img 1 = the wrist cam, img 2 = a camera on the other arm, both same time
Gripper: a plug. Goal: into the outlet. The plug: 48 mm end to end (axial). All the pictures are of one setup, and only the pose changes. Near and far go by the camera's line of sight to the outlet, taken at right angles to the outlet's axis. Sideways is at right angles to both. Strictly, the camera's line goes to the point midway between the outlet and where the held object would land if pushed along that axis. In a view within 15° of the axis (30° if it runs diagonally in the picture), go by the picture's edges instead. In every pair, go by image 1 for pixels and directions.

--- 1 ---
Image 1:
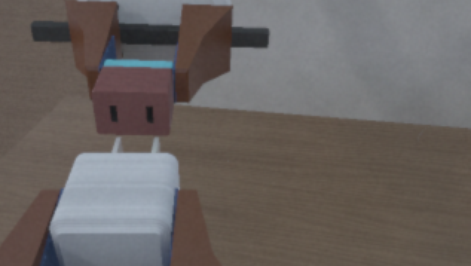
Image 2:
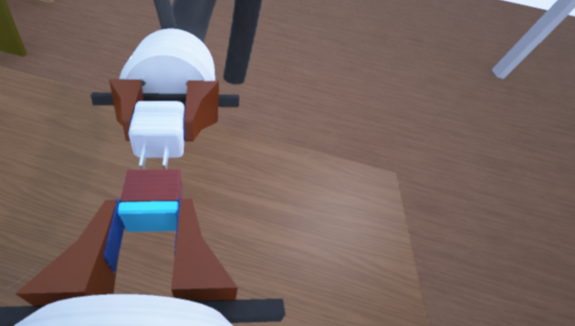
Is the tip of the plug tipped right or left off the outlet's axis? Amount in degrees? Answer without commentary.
0°
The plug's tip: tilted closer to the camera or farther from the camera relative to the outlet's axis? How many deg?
0°
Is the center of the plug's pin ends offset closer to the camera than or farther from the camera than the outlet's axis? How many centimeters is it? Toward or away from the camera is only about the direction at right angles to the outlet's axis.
Farther, 0.31 cm
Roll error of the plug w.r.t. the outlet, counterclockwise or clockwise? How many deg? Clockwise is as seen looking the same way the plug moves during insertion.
Counterclockwise, 1°
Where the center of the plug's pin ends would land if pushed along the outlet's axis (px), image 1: [143, 124]
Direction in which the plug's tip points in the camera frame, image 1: [-0.03, -0.56, 0.83]
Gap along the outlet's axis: 1.16 cm

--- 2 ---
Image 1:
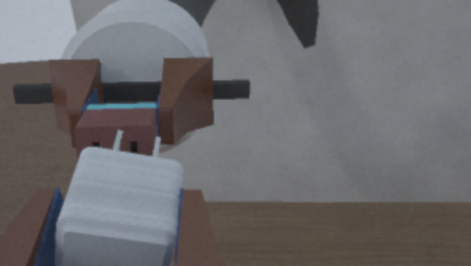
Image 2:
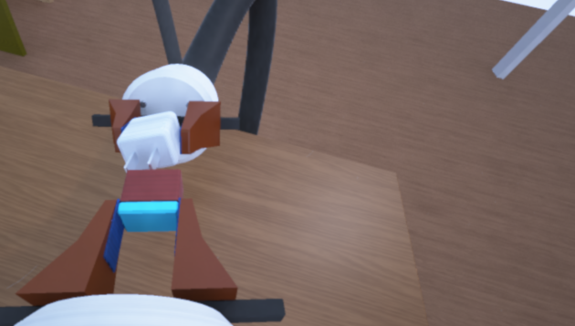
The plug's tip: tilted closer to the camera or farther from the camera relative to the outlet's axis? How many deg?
Closer, 18°
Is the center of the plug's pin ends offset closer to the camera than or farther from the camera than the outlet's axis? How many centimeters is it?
Closer, 0.77 cm
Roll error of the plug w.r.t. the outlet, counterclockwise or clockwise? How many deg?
Clockwise, 13°
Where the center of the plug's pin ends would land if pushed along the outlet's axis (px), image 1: [139, 136]
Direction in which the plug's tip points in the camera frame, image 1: [-0.02, -0.60, 0.80]
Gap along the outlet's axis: 0.29 cm

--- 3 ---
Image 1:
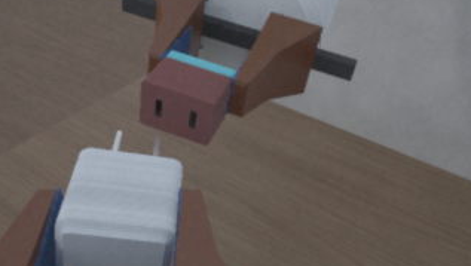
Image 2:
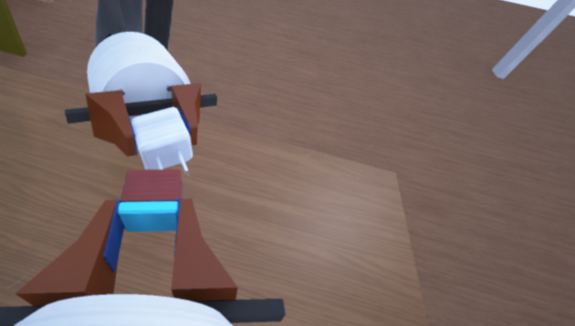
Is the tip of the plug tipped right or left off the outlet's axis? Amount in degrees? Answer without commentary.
Left, 18°
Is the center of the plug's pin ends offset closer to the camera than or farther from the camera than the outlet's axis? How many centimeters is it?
Farther, 1.16 cm
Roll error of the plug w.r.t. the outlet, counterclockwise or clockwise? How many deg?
Clockwise, 3°
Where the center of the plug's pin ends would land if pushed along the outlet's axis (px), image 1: [150, 125]
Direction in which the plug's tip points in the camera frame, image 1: [-0.02, -0.60, 0.80]
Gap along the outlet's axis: 0.90 cm

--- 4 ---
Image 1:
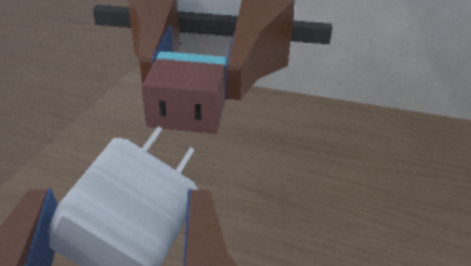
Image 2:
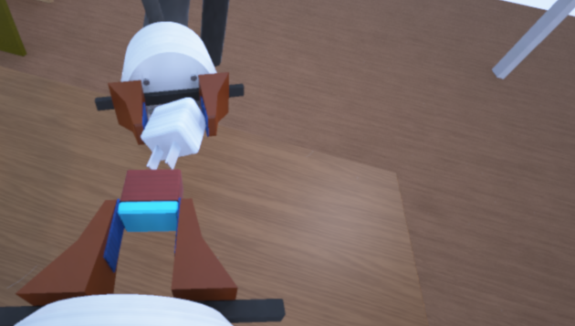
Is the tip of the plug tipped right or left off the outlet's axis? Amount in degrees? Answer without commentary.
Right, 11°
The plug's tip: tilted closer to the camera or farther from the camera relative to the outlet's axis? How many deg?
Closer, 4°
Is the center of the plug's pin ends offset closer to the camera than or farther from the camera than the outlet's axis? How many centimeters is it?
Farther, 0.41 cm
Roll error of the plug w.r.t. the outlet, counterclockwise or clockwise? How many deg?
Clockwise, 26°
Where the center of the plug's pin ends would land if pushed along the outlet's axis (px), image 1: [181, 120]
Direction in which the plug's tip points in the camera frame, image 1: [0.32, -0.57, 0.75]
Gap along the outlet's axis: 1.23 cm
